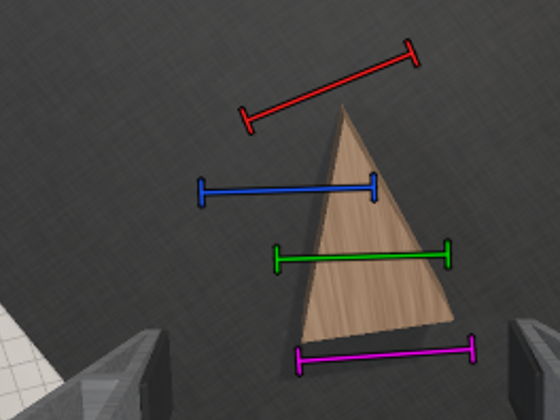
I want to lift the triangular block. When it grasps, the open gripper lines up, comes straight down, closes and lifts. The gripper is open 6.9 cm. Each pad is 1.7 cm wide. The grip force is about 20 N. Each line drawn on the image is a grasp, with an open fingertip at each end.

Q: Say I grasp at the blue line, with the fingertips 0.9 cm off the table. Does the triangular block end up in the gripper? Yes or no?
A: No
